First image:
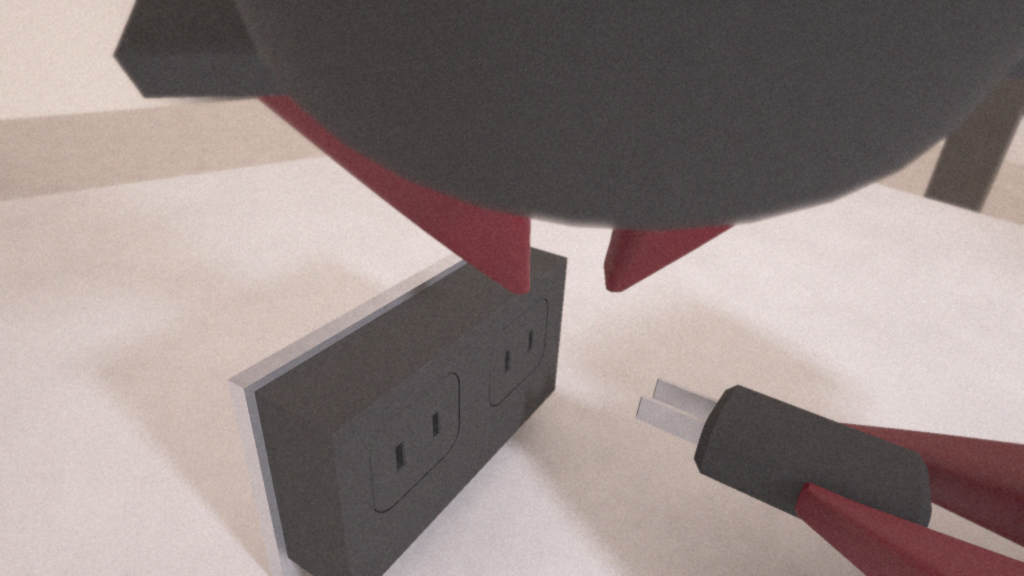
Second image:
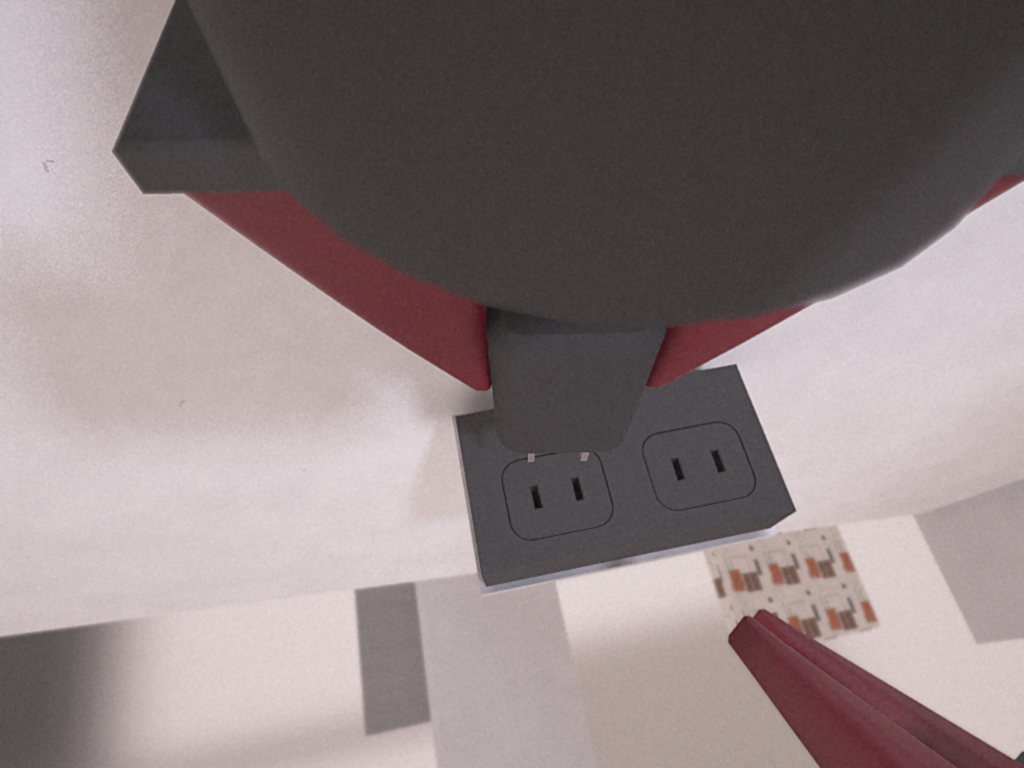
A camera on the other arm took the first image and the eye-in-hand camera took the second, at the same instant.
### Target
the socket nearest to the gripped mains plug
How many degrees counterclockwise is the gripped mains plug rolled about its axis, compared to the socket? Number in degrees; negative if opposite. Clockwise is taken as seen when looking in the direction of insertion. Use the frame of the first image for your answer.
-10

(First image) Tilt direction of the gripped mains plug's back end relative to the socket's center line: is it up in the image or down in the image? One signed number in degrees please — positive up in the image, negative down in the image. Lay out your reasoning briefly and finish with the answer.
Tip at (647, 396)
50 mm back along its center line: (859, 484)
If it were straight, that would be at (861, 479)
The difference has a component of 5.6 px down in the image
At about 4.55 px/mm, that's 5.6 / 4.55 = 1.2 mm
Its back end leans asin(1.2 / 50) = 1° that way, so its tip points up in the image
Answer: -1

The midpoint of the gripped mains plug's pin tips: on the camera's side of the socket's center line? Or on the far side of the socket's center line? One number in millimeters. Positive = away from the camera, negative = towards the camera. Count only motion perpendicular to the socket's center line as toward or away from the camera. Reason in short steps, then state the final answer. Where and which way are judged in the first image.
The first image: tip at (647, 396), socket at (519, 351)
The second image: tip at (556, 449), socket at (556, 492)
Let g be the gap along the axis, d the offset away from the first image's camera, and s the offset downward in the first image
s ≈ -1.0 mm
In the first image it looks 34.9 mm out along the axis: 0.91 g + 0.41 d = 34.9
In the second image it looks -1.6 mm across the axis (right is positive): -0.96 d + 0.29 s = -1.6
Solving: g = 37.7 mm, d = 1.4 mm
Answer: 1.4
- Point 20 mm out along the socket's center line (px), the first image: (583, 375)
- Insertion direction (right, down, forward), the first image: [-0.85, -0.29, 0.45]
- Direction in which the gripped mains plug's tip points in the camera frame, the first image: [-0.84, -0.31, 0.45]
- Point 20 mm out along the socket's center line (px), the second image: (559, 471)
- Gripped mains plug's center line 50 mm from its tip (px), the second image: (570, 341)
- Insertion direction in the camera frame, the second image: [0.02, 0.45, 0.90]
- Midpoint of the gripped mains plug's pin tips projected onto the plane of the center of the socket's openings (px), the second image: (551, 493)
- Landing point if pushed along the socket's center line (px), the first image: (522, 348)
